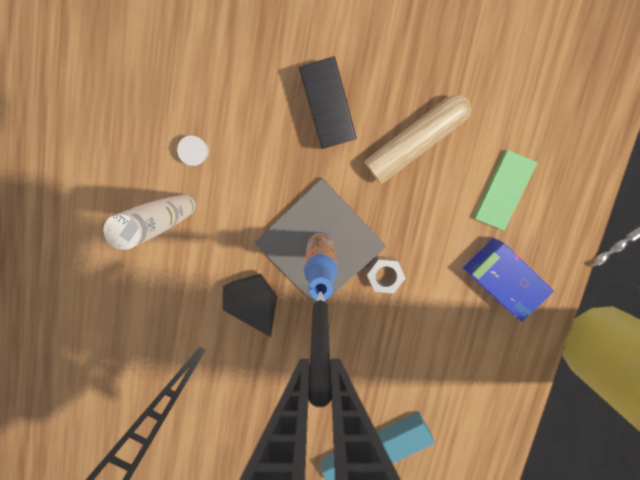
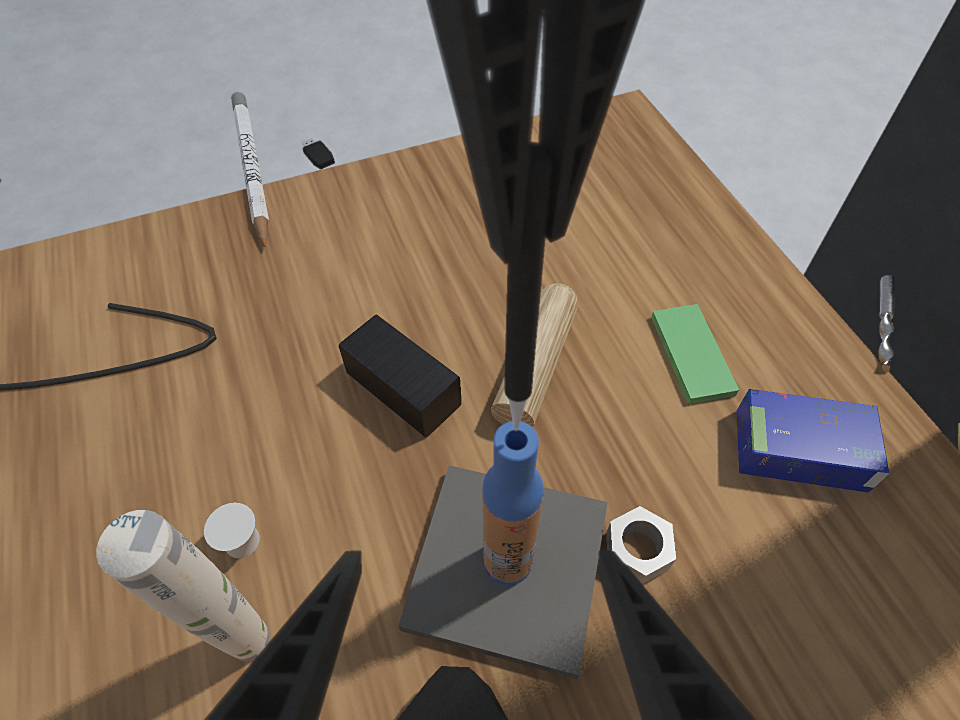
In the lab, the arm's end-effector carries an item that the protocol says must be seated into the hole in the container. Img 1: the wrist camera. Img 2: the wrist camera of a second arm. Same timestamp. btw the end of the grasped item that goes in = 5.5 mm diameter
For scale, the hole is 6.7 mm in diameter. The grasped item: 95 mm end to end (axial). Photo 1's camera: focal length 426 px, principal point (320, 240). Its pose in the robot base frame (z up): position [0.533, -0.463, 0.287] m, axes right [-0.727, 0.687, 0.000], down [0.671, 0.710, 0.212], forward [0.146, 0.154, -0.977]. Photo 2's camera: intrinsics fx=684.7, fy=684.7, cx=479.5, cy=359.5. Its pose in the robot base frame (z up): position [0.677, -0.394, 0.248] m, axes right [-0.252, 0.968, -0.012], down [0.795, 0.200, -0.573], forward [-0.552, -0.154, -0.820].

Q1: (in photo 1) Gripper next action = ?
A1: It's lined up and straight, so push it straight in.
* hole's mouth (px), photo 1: (320, 289)
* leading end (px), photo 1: (320, 292)
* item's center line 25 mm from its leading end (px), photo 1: (320, 310)
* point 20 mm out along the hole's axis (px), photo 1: (320, 302)
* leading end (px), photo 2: (515, 429)
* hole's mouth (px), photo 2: (516, 439)
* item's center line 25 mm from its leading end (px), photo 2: (518, 380)
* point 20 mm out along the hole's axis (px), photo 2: (518, 404)
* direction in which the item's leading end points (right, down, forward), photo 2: [0.02, 0.57, 0.82]
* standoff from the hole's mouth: 6.3 mm
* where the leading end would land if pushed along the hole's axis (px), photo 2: (515, 439)
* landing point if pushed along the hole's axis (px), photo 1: (320, 288)
